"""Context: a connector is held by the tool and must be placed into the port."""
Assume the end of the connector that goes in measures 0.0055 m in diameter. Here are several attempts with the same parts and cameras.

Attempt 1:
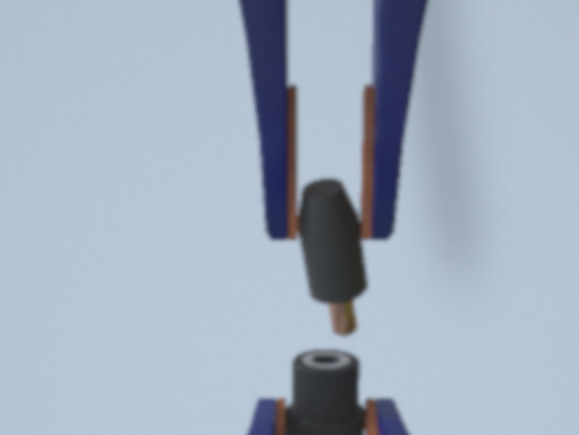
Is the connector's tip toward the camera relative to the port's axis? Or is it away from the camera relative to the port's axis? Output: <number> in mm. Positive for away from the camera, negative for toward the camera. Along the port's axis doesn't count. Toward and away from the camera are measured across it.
-0.3

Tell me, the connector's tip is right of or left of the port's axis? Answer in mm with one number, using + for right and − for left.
+4.1
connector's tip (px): [345, 331]
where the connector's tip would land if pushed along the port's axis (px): [345, 360]
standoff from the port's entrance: 6.6 mm

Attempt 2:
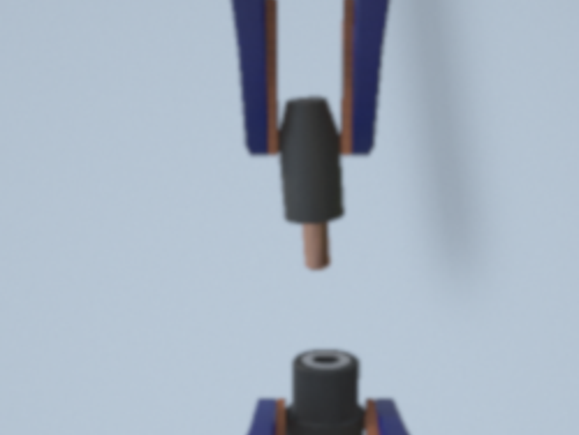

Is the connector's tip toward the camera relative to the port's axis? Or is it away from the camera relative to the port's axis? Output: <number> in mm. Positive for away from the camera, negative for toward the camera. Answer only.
-1.5

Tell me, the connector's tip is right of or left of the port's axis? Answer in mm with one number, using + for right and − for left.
-1.8
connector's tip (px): [318, 267]
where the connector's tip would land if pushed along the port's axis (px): [317, 362]
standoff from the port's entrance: 20.9 mm

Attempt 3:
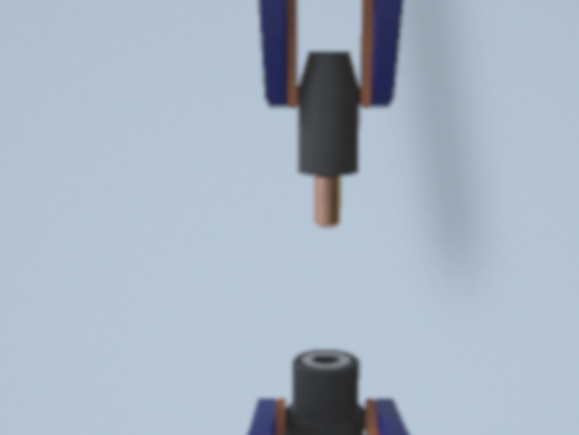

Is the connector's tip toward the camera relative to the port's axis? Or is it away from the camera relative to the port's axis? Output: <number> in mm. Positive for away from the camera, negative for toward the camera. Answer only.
0.0

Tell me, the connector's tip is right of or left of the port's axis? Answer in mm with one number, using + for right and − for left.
0.0
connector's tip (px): [327, 225]
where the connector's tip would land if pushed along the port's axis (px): [326, 359]
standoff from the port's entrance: 29.4 mm

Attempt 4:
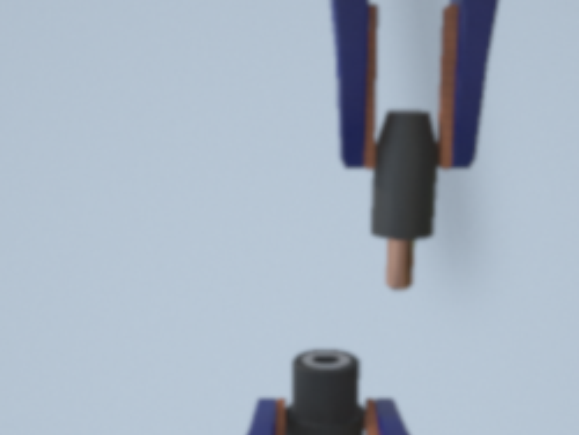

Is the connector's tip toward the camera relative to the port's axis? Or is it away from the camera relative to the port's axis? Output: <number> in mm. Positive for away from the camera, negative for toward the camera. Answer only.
-9.7

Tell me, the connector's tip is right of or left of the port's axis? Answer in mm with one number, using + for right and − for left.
+14.8
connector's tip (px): [398, 288]
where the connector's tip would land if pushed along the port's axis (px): [395, 377]
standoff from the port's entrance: 19.1 mm

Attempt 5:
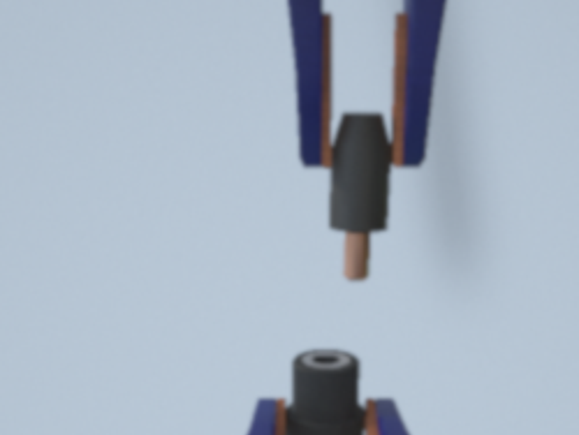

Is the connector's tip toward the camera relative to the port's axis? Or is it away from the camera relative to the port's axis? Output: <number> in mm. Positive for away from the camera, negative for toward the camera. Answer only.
+0.9

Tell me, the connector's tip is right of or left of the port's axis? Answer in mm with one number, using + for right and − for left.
+6.2
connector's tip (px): [356, 279]
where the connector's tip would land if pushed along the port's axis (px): [354, 358]
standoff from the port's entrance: 17.9 mm

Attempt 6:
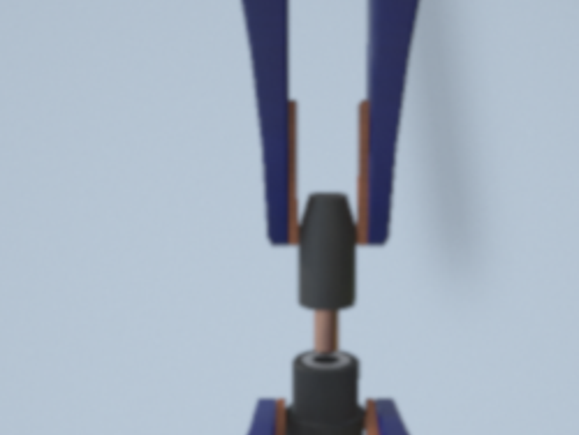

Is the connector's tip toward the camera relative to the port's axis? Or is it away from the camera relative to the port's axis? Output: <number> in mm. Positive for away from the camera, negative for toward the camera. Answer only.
0.0

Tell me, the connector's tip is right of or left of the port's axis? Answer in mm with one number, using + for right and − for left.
+0.1
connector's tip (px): [326, 351]
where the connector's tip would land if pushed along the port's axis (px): [326, 359]
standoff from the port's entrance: 1.9 mm

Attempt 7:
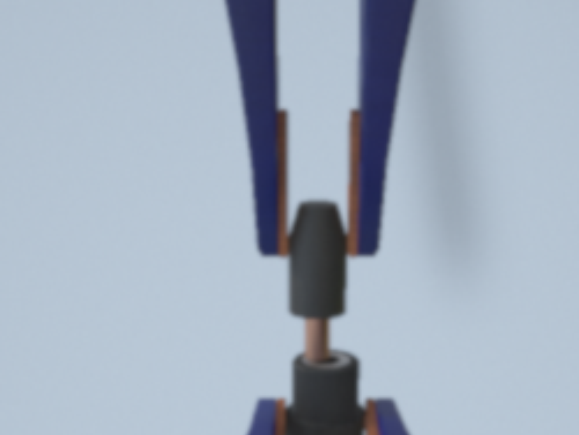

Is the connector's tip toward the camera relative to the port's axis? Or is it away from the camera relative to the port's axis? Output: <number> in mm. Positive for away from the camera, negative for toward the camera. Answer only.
-0.3

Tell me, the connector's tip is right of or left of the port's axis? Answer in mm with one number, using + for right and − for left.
-1.9
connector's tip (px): [317, 359]
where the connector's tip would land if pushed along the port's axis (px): [317, 360]
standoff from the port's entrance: 0.2 mm

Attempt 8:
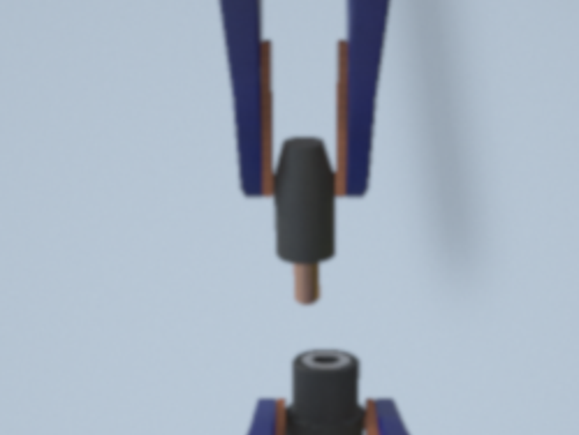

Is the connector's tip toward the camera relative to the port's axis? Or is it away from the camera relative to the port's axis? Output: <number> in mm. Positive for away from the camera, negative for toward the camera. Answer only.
-1.5

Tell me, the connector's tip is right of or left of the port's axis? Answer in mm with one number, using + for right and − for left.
-4.1
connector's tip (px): [307, 301]
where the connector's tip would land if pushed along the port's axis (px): [307, 361]
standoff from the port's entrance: 13.6 mm
